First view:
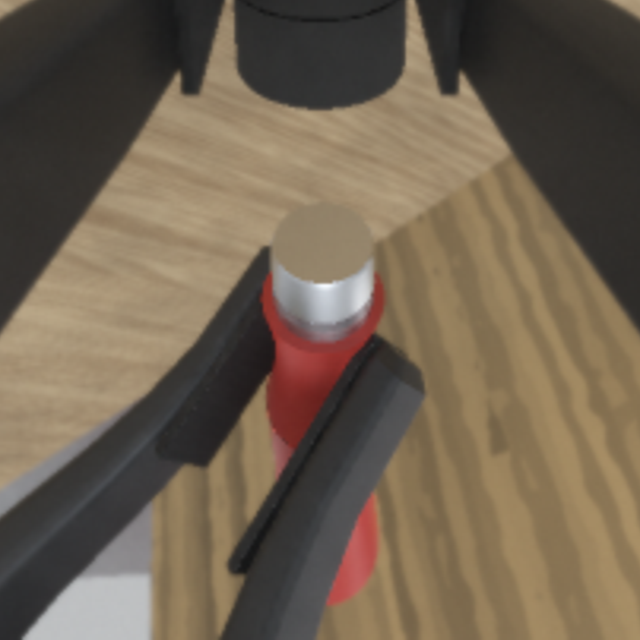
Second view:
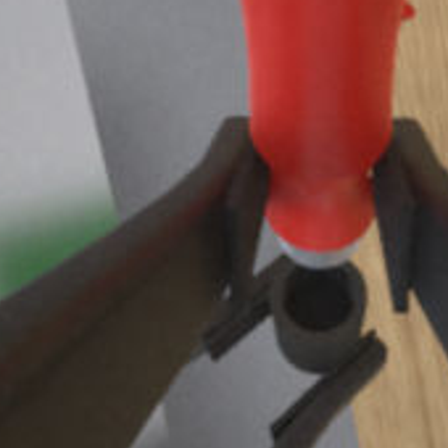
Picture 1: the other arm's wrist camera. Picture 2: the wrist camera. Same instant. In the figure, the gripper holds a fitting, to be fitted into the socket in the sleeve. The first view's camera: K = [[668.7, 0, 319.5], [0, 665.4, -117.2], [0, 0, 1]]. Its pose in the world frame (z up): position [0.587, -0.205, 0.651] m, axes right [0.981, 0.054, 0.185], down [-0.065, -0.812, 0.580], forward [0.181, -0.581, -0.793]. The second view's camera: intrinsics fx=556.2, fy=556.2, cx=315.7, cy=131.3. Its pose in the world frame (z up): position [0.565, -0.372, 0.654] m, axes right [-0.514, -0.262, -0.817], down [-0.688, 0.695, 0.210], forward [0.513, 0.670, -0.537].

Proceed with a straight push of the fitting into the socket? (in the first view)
Yes. It's lined up and straight, so push it straight in.
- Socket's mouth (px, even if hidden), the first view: (320, 57)
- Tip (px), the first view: (322, 240)
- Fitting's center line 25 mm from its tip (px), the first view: (324, 370)
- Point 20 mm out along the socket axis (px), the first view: (321, 187)
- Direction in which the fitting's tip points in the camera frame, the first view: [-0.01, -0.95, -0.31]
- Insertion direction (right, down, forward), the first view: [-0.01, -0.95, -0.31]
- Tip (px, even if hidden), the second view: (320, 229)
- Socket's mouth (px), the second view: (318, 294)
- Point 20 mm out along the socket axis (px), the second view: (318, 254)
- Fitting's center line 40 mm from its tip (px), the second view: (321, 61)
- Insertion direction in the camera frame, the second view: [0.00, 0.60, 0.80]
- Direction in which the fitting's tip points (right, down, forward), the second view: [0.00, 0.60, 0.80]
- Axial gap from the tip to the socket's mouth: 29 mm
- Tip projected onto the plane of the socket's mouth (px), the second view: (319, 292)
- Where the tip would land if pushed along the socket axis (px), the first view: (321, 55)
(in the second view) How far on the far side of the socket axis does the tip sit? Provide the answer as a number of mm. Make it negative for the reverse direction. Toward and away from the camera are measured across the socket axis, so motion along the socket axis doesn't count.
0
